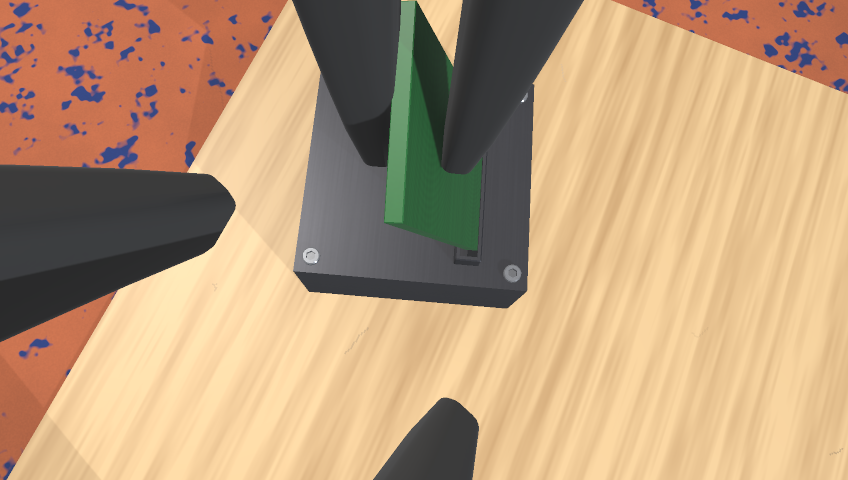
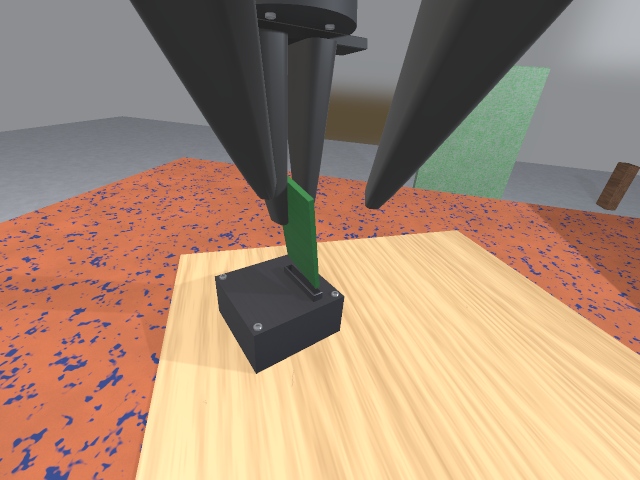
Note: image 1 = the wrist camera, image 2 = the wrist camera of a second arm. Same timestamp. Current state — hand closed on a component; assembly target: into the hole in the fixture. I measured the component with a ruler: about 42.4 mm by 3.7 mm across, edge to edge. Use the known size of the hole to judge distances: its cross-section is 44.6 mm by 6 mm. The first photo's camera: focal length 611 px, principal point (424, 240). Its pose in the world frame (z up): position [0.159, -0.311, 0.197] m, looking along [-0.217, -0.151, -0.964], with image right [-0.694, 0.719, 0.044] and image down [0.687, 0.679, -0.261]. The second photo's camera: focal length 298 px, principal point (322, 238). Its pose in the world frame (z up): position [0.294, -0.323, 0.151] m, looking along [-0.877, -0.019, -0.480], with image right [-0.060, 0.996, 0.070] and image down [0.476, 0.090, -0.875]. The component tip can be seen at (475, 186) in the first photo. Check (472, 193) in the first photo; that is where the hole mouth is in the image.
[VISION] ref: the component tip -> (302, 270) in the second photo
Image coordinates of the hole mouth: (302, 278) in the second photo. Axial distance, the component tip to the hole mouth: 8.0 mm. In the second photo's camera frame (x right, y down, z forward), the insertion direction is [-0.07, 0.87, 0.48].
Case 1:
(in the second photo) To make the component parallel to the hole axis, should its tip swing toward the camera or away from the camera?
toward
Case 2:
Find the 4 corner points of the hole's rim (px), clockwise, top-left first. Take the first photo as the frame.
(467, 132), (484, 134), (477, 257), (459, 255)
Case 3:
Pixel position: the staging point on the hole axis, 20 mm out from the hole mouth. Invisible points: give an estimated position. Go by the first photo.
(480, 171)
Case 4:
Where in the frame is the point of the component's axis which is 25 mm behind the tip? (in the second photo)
(300, 251)
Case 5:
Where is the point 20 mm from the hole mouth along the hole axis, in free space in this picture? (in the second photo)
(303, 258)
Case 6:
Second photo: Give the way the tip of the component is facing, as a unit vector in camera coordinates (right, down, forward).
[0.03, 0.68, 0.74]
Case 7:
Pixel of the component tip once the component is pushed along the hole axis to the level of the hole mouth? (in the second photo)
(302, 278)
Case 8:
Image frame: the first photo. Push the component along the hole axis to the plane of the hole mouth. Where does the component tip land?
(472, 194)
